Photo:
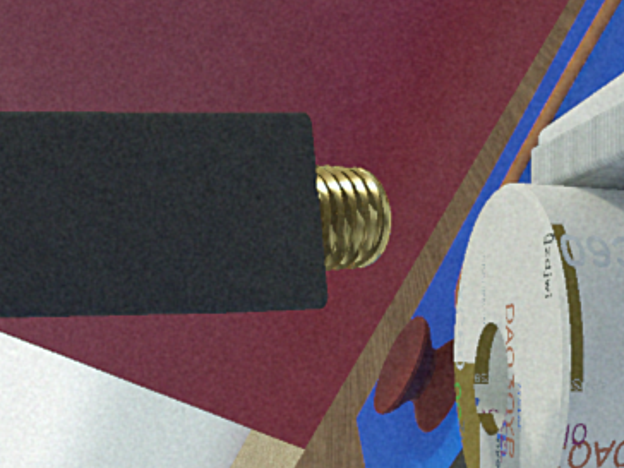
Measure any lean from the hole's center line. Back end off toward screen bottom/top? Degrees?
Toward screen bottom, 5°

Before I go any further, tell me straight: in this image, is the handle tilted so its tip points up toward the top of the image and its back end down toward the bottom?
Yes

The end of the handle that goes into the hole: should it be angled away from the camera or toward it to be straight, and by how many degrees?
Toward the camera, 30°

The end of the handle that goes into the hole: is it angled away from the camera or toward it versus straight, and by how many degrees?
Away from the camera, 30°

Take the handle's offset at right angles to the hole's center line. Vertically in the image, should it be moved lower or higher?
Lower

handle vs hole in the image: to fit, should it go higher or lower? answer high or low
low

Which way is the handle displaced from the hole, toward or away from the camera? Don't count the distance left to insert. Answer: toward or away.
away

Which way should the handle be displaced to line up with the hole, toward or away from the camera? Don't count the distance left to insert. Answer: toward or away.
toward

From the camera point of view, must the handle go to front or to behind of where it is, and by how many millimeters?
To front, 11 mm
